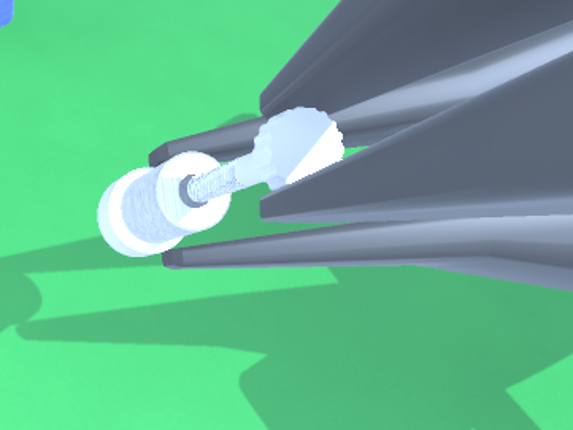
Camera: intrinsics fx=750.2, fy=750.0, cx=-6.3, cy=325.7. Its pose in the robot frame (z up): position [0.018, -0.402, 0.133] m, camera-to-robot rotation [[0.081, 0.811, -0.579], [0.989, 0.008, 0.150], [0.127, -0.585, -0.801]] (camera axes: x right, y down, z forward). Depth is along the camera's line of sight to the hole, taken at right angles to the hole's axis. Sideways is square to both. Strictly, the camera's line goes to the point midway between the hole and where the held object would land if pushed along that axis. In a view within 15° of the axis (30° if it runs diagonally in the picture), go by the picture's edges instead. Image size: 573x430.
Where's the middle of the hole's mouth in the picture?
(195, 190)

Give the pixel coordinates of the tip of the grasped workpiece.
(198, 189)

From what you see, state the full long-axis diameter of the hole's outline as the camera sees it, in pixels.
35

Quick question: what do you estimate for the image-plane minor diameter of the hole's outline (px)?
33

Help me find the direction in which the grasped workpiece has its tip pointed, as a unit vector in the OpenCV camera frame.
[-0.21, 0.01, 0.98]

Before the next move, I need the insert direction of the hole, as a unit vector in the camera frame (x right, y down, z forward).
[-0.15, 0.00, 0.99]

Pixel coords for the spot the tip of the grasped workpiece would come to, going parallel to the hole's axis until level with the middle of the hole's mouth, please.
(198, 189)

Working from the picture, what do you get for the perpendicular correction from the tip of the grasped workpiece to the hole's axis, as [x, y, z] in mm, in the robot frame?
[0.1, -0.4, -0.1]

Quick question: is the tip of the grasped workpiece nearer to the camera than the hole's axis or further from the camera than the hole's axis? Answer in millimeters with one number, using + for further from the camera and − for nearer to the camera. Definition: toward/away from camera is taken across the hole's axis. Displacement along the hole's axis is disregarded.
0

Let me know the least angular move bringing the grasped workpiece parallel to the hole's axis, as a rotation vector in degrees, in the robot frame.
[3, 0, -2]

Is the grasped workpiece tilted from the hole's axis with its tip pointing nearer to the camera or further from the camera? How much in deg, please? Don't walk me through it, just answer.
3 degrees nearer

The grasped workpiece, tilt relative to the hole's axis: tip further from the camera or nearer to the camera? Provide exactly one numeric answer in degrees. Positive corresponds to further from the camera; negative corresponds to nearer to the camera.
-3
